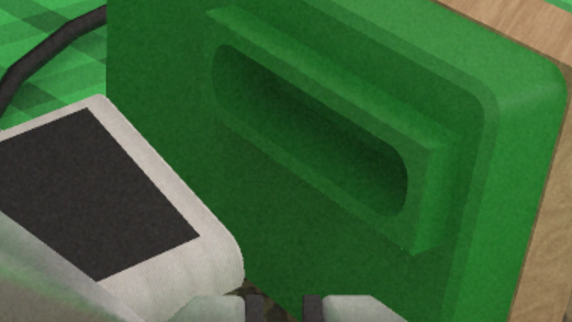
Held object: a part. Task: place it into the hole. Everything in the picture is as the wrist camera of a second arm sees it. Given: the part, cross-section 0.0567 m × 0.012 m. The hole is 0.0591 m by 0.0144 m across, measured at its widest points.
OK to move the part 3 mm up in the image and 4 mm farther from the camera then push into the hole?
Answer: Not yet. That move goes the wrong way. Swing the part's back end 5 degrees up in the image and 12 degrees closer to the camera, pivoting on its leading end. Twist it 3 degrees counterclockwise, as seen from its back end. Shift the part 3 mm up in the image and 4 mm closer to the camera. Then guide it straight in.
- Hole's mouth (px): (301, 126)
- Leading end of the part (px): (168, 183)
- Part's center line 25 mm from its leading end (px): (45, 235)
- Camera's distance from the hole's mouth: 22.9 cm
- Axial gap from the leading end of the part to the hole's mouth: 30 mm
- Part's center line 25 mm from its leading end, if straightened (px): (49, 220)
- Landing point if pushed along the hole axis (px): (292, 144)
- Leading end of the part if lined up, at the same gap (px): (175, 164)
